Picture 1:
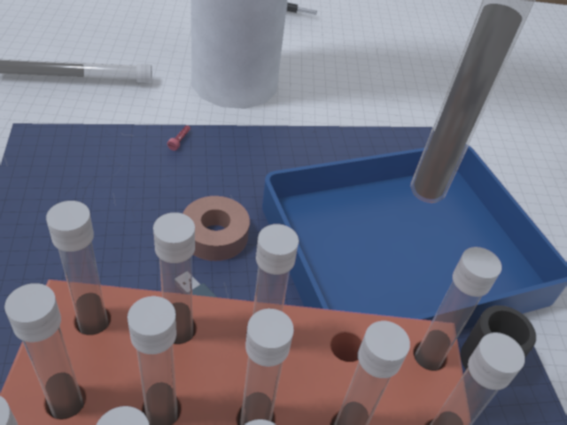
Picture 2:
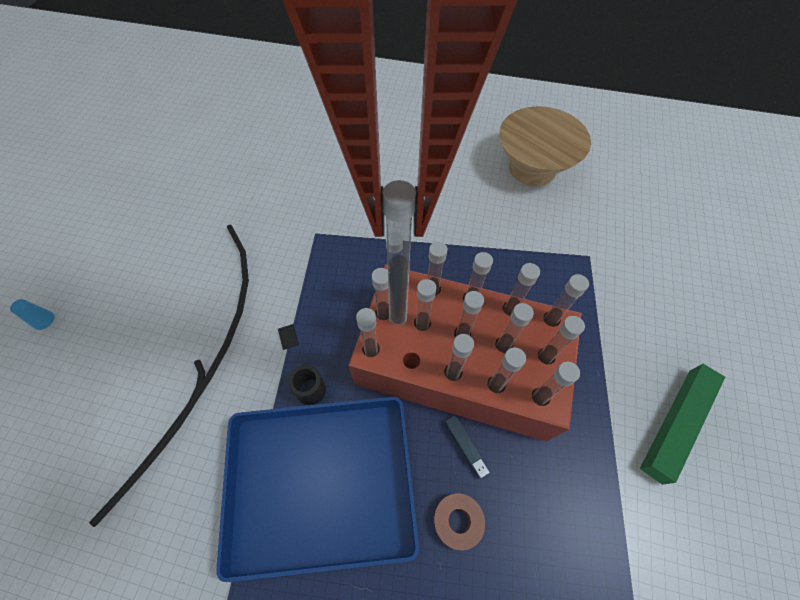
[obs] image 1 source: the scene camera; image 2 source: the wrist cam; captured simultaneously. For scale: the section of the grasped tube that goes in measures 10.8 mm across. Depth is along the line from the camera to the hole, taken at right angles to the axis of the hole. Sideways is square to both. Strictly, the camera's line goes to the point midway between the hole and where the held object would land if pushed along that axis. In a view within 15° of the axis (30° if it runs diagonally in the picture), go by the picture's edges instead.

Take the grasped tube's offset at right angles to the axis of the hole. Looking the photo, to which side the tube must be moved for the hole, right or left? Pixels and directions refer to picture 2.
Right
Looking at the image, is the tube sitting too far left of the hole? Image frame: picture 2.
Yes
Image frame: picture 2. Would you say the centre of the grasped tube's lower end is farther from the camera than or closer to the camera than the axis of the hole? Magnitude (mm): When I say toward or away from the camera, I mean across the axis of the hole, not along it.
Closer, 3.3 mm
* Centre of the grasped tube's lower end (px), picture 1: [427, 191]
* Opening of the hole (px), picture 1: [347, 346]
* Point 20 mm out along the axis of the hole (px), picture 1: [357, 318]
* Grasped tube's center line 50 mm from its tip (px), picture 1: [488, 47]
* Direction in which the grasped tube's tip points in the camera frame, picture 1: [-0.12, 0.66, 0.75]
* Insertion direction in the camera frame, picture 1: [-0.11, 0.68, 0.72]
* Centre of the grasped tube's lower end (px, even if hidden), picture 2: [398, 318]
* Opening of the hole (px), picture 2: [411, 360]
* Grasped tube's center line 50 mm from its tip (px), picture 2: [398, 272]
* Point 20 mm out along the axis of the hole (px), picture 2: [412, 351]
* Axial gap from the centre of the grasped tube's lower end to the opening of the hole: 82.1 mm
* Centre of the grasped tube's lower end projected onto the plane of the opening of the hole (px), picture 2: [398, 363]
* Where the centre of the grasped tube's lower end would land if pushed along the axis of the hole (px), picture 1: [370, 336]
